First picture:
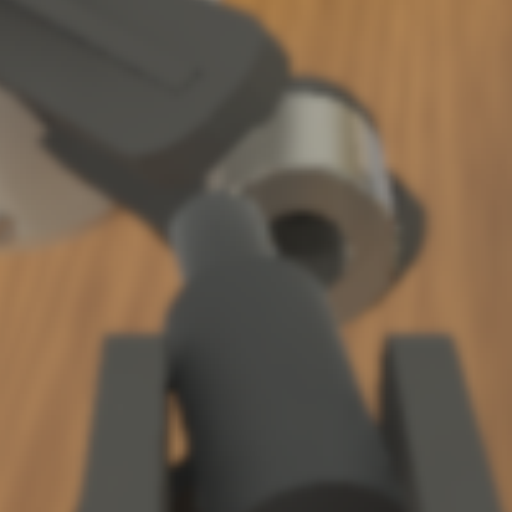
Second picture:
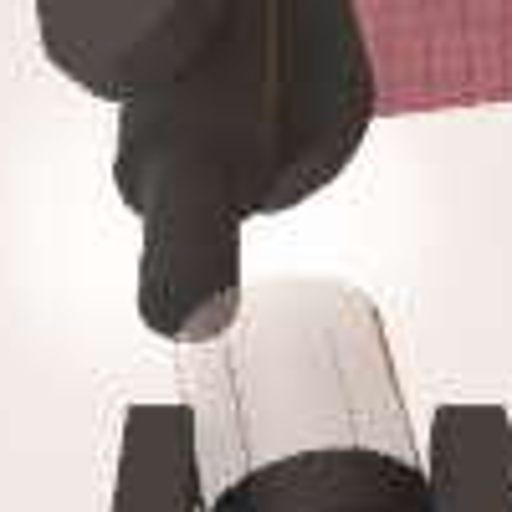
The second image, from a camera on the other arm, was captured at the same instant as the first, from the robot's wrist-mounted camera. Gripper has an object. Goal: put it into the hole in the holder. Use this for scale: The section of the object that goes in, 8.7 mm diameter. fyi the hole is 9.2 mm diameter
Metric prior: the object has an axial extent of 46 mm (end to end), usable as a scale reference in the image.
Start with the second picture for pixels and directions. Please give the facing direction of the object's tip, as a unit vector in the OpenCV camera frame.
[-0.01, 0.75, -0.66]

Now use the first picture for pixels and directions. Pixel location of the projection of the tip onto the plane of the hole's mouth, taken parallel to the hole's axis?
(217, 222)

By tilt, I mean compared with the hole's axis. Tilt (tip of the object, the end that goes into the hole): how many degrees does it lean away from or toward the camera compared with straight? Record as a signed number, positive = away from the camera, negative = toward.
-5.3°

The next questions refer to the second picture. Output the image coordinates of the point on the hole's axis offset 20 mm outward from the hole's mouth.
(240, 176)

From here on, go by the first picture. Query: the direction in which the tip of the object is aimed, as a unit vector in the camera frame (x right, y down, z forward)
[-0.17, -0.54, 0.82]

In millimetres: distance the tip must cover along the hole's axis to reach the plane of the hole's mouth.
1.6 mm

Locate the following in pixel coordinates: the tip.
(216, 229)

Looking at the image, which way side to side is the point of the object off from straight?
Left

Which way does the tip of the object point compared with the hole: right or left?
Left

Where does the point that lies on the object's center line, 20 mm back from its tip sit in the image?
(253, 351)

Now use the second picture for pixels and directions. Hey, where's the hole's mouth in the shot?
(277, 343)

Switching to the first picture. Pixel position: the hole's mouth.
(300, 254)

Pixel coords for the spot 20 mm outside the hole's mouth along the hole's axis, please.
(306, 360)

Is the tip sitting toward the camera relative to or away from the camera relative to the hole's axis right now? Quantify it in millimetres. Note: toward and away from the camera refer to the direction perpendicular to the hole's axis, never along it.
3.4 mm toward

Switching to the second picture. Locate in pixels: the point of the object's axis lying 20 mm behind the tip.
(195, 152)

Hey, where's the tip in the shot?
(187, 309)

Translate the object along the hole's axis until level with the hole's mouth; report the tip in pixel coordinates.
(190, 323)

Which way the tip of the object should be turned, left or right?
It should be turned to the right.

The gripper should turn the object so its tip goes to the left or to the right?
So the tip goes to the right.

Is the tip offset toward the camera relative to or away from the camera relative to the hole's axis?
toward

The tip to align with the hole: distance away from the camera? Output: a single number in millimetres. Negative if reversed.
4.9
